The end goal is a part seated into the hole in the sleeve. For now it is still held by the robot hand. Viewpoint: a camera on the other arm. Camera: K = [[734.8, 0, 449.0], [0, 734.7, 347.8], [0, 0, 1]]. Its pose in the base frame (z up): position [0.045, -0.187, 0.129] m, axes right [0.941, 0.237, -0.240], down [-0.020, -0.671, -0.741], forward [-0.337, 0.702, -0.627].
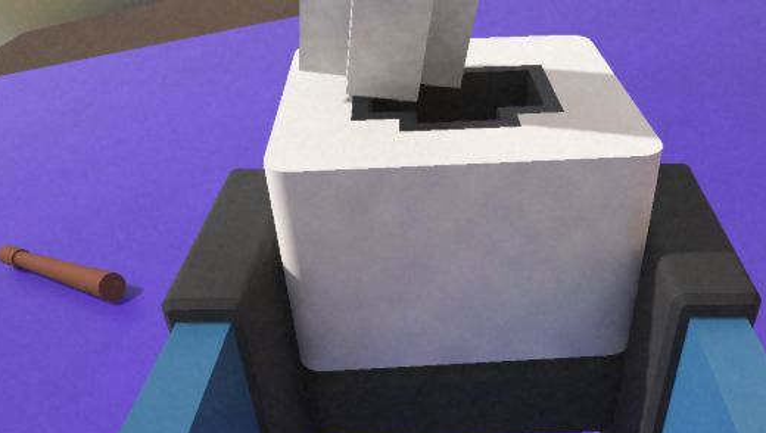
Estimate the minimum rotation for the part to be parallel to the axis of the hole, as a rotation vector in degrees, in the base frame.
[-10, -14, 3]
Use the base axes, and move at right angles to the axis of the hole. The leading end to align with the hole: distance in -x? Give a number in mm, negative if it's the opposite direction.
-5.8
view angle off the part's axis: 58°
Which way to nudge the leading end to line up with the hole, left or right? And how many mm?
right, 5.3 mm
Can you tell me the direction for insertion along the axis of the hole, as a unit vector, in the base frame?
[-0.21, -0.07, -0.97]
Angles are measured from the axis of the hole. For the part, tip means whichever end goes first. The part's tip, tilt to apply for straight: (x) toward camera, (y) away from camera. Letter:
x
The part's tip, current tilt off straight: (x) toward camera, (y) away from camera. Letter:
y
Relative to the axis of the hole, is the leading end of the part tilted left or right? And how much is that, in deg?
left, 10°
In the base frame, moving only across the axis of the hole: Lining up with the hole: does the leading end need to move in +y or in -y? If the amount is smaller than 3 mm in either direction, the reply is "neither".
neither
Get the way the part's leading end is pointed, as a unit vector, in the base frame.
[-0.44, 0.11, -0.89]
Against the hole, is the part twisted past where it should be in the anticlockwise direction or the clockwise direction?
anticlockwise
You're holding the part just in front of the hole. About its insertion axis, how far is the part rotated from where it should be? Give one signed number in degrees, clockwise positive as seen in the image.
-2°
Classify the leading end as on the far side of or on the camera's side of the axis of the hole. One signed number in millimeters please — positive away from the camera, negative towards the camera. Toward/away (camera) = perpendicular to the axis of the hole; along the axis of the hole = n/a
2.7
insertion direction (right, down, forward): [0.02, 0.77, 0.63]
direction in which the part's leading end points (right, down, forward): [-0.18, 0.59, 0.79]
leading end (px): (379,56)
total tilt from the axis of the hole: 17°
